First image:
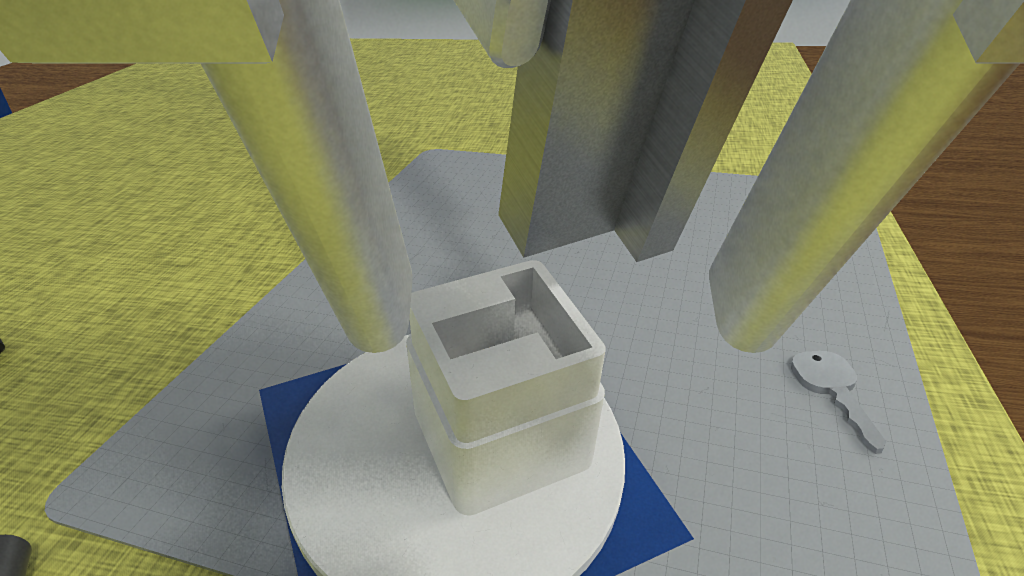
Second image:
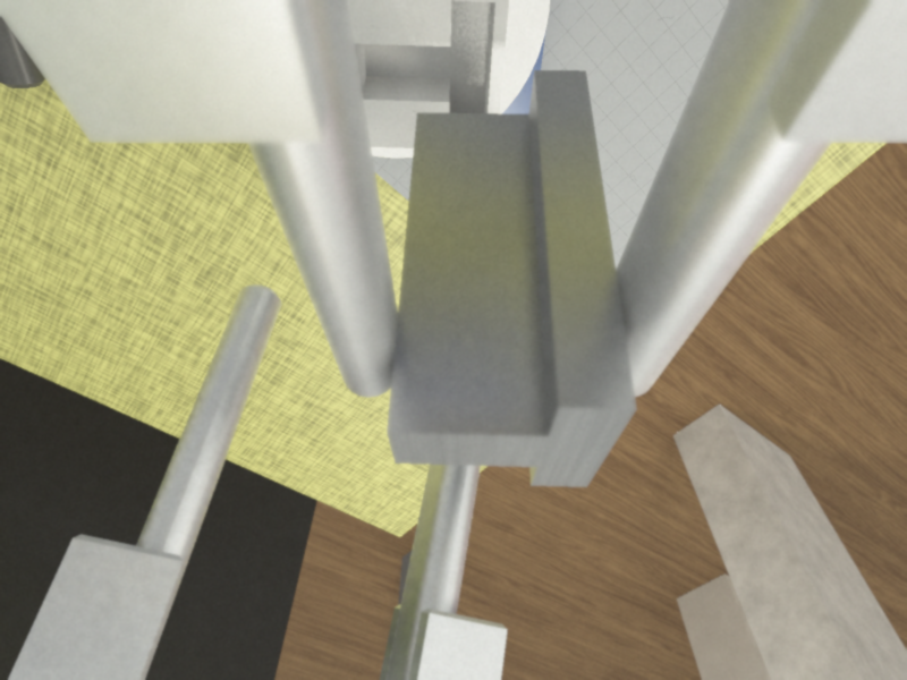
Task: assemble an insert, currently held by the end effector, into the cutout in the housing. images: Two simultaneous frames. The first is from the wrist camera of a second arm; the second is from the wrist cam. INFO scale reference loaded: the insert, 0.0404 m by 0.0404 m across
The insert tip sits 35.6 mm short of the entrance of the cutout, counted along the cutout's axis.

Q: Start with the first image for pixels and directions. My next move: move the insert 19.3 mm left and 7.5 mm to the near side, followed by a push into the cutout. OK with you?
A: Not yet. Swing the insert's rear end 6° left and 12° to the far side, pivoting on its tip. Then make that move, and guide it straight in.

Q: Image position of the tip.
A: (575, 217)

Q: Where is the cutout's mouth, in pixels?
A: (502, 322)

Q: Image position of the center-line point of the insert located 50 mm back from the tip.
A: (617, 63)

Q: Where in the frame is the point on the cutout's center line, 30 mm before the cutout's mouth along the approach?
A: (504, 245)

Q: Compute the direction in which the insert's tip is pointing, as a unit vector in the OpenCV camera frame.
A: [-0.11, 0.59, 0.80]

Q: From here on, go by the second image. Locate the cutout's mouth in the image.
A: (423, 74)

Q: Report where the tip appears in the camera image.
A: (494, 139)

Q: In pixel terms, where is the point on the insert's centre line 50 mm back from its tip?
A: (497, 292)

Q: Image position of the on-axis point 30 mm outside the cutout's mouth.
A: (418, 118)

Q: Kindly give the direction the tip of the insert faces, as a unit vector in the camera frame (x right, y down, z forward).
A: [0.03, -0.85, 0.52]

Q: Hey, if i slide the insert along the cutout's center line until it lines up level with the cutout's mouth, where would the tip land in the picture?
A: (490, 85)

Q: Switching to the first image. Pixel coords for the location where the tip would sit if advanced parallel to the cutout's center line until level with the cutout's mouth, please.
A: (565, 309)
